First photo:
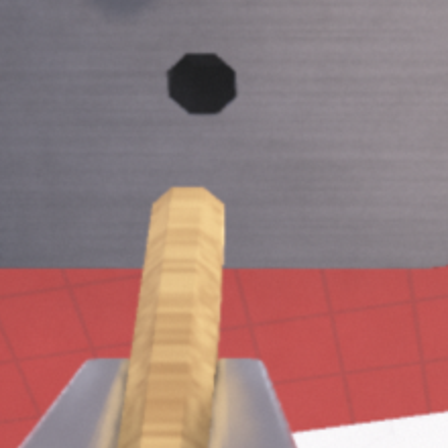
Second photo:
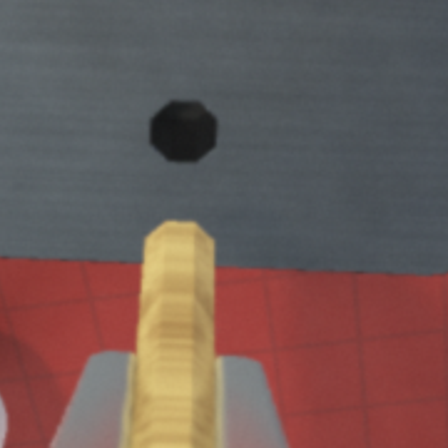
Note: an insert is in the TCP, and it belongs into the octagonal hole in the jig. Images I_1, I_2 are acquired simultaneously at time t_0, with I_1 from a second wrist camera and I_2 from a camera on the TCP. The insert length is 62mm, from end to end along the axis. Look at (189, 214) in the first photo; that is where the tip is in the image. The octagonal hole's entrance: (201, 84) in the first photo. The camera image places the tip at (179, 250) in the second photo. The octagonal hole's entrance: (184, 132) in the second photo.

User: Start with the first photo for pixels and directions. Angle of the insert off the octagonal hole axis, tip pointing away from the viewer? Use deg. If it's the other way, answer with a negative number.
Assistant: 0
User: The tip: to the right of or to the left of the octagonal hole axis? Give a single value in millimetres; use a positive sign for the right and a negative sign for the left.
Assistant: 0.0
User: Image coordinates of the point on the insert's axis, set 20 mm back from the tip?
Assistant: (179, 308)
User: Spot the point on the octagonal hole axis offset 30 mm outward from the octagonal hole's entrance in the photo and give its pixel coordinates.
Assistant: (192, 185)
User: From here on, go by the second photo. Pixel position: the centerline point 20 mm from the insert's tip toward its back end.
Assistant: (176, 331)
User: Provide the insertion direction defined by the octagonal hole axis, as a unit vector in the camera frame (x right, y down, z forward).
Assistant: [0.02, -0.62, 0.78]
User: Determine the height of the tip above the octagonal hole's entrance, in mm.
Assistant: 37.4
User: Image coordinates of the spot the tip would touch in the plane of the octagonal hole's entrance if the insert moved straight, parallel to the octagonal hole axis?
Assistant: (184, 133)
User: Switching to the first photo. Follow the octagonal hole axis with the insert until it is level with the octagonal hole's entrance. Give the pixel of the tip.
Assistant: (201, 84)
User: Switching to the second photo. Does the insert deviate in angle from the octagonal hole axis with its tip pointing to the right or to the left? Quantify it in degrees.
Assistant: 0°
